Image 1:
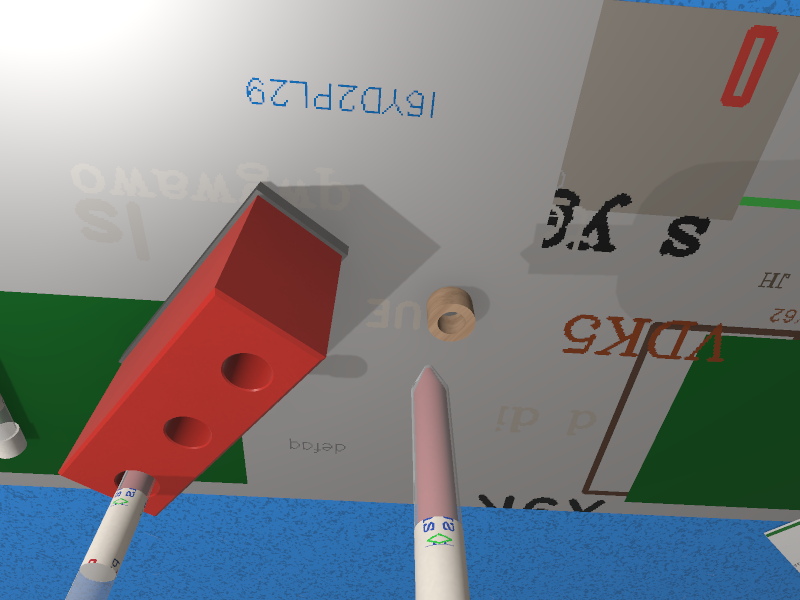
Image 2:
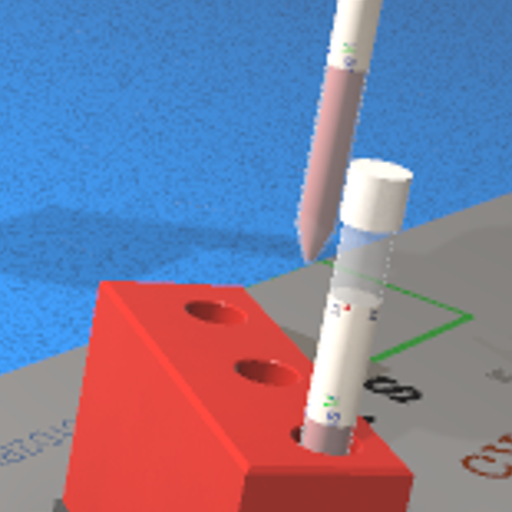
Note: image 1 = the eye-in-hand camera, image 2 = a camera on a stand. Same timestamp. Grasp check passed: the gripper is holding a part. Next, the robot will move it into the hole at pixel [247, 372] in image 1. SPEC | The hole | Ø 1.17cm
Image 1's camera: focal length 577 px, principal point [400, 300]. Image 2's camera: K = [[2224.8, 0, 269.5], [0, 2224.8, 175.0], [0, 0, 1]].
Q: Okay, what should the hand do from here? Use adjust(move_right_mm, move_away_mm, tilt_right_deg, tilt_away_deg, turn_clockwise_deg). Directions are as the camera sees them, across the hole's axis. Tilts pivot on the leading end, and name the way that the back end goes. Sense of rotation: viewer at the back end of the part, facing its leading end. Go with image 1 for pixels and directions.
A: adjust(-42.3, 8.3, 0, 0, 0)
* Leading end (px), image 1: [428, 368]
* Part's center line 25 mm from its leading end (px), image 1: [433, 451]
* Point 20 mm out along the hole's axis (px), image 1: [226, 437]
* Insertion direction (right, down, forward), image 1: [0.00, -0.58, 0.82]
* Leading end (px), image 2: [309, 262]
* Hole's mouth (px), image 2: [215, 312]
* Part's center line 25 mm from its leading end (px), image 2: [331, 147]
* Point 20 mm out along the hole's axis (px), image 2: [234, 213]
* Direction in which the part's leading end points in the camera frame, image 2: [-0.18, 0.94, 0.28]
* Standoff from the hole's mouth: 0 mm
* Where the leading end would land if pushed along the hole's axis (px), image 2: [309, 263]
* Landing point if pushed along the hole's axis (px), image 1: [428, 367]

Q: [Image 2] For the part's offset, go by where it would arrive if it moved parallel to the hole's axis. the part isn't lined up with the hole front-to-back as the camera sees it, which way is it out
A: back, away from the camera

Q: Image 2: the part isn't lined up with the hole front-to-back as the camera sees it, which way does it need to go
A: forward, toward the camera
